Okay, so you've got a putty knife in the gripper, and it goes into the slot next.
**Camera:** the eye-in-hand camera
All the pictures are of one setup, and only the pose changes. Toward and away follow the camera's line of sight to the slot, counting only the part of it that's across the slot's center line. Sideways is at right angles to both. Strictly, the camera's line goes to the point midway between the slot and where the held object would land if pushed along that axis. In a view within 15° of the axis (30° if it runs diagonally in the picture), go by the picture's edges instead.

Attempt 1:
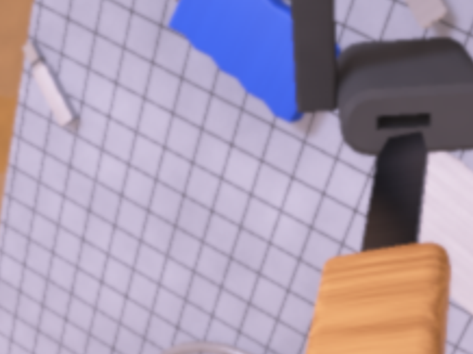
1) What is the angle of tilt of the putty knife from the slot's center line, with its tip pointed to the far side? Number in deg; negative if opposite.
-13.4
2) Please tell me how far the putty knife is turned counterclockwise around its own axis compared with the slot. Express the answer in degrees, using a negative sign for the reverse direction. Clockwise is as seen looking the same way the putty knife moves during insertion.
13.0
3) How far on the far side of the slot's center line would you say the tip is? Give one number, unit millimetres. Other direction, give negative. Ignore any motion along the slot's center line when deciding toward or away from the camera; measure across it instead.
2.2
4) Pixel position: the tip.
[405, 136]
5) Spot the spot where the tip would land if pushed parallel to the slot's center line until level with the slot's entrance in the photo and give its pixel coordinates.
[404, 131]

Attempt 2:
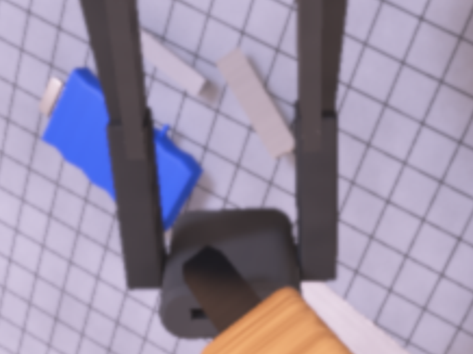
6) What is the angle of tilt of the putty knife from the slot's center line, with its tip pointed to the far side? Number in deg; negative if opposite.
2.2
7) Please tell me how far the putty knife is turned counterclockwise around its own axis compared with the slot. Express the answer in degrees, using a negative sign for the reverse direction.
30.7
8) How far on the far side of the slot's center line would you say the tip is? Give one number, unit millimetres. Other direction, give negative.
-14.7
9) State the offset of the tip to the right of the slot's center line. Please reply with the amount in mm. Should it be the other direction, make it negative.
-5.5
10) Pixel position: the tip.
[195, 256]
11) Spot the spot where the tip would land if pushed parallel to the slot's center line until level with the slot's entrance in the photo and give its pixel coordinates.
[195, 253]

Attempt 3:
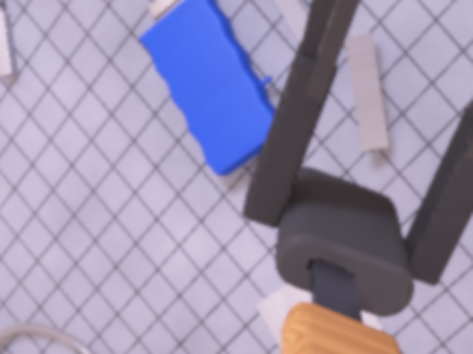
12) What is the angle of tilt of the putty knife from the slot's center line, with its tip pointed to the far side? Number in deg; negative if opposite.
2.9
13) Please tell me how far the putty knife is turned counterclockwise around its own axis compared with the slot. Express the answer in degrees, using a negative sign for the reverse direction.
-2.6
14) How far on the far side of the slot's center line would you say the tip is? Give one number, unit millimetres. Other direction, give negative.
-3.2
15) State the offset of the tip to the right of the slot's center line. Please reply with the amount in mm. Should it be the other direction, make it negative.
0.3
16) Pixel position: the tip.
[331, 264]
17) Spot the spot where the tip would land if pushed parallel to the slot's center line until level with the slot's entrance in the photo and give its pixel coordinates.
[331, 259]

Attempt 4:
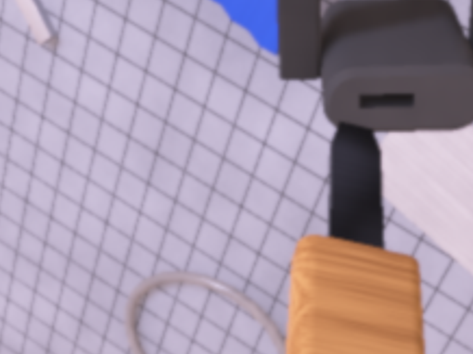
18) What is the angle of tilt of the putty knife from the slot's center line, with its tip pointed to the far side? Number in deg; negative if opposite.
-11.6
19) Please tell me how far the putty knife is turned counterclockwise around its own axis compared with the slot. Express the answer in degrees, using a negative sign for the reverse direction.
-15.7
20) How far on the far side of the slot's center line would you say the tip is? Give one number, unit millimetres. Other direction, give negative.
2.7
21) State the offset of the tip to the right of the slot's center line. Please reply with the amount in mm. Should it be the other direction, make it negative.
-7.2
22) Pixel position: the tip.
[355, 126]
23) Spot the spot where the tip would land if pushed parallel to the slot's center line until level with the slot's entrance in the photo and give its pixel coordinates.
[354, 119]

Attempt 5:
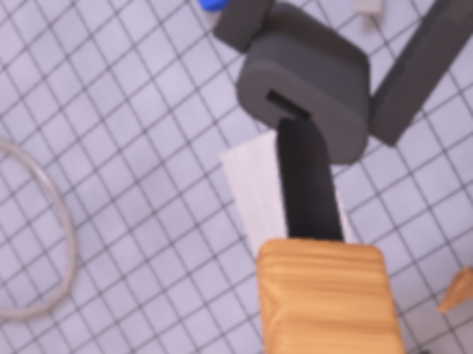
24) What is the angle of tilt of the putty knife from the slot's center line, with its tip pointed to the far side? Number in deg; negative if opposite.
-12.2
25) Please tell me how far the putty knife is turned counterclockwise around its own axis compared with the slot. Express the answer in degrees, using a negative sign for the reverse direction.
20.7
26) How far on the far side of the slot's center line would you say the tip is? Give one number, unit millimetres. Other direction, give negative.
-6.8
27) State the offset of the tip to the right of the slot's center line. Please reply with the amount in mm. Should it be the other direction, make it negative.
2.3
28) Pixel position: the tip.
[296, 120]
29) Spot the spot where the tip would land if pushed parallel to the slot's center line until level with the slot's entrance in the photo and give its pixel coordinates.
[304, 80]

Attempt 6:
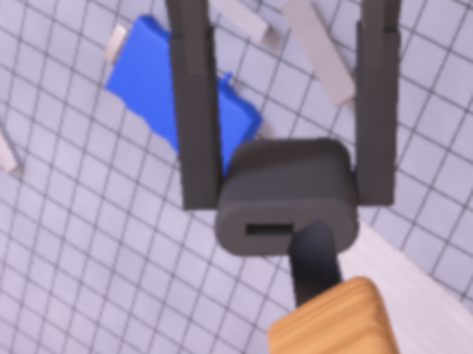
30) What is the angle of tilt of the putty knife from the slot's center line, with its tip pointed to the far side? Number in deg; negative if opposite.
-2.7
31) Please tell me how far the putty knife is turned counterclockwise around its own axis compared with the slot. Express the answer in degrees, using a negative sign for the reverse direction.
29.8
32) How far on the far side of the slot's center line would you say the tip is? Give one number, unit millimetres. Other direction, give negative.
-3.7
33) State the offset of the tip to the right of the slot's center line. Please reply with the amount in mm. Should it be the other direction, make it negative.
8.8
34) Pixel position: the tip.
[307, 227]
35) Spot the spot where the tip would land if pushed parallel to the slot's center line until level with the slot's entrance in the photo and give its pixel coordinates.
[307, 216]

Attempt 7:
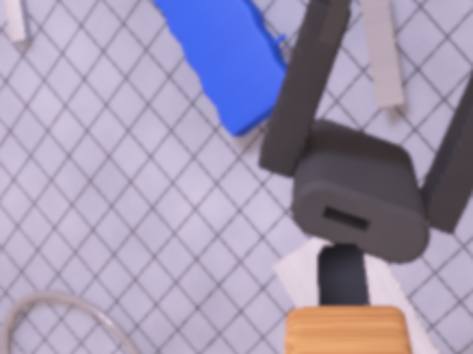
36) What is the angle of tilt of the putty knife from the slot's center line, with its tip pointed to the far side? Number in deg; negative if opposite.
1.2
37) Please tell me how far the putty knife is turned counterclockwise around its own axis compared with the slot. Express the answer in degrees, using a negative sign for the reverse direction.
20.7
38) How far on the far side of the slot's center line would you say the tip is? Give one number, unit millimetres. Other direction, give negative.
2.3
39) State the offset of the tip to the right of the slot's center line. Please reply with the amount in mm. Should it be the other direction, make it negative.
-2.0
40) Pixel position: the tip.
[339, 245]
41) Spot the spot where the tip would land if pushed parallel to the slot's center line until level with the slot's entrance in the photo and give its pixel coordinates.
[338, 228]

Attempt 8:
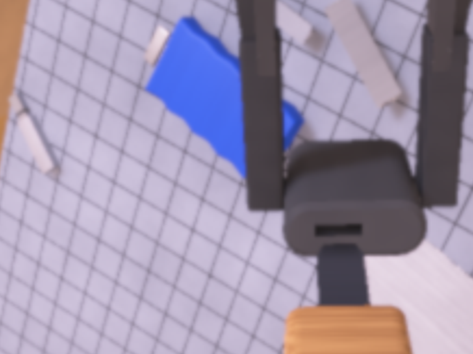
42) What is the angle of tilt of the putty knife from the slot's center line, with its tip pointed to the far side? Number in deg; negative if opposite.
0.0
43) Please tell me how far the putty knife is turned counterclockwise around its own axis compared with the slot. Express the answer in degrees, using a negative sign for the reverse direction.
0.0
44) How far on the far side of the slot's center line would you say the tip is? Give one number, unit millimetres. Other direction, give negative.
0.0
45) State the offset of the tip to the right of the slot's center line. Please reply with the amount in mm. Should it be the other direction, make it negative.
0.0
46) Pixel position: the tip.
[339, 245]
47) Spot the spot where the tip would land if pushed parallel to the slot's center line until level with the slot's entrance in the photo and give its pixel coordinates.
[338, 230]
